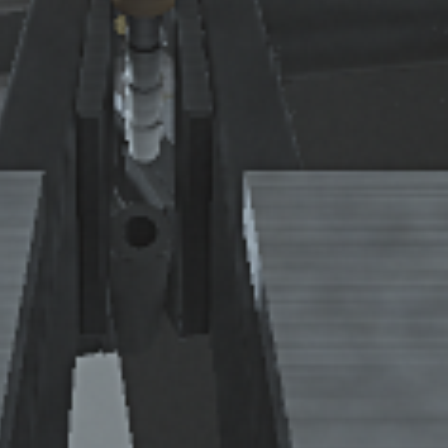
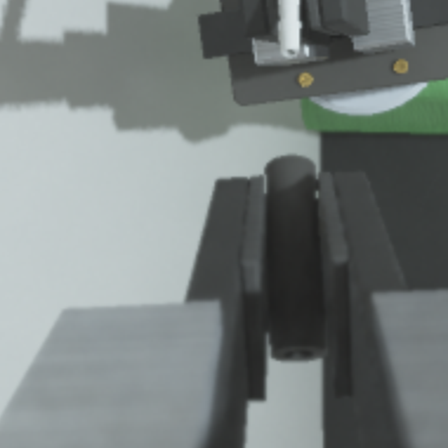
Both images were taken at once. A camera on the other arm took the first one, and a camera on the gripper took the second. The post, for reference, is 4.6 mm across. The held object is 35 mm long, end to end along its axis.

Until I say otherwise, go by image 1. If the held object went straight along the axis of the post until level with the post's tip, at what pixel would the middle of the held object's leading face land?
x=139, y=117
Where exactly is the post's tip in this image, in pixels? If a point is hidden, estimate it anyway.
x=144, y=148
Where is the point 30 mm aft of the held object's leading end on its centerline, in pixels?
x=132, y=315
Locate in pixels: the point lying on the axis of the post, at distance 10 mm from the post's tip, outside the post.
x=144, y=192
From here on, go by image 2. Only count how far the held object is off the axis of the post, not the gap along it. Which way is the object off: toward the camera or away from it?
Toward the camera, 5 mm.
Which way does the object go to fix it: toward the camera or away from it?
Away from the camera, 5 mm.
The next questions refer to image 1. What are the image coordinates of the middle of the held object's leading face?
x=139, y=231
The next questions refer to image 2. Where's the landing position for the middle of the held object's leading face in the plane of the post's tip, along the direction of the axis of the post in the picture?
x=287, y=39
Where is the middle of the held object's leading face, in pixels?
x=290, y=166
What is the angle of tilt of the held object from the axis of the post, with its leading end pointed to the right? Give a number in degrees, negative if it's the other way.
-1.4
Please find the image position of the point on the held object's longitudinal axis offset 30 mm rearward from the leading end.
x=297, y=326
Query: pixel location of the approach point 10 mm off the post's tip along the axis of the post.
x=290, y=95
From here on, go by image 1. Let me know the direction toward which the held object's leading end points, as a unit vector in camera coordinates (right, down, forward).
[0.04, -0.62, -0.78]
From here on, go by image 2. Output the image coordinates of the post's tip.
x=289, y=52
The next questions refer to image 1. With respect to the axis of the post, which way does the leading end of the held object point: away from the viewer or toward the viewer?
Toward
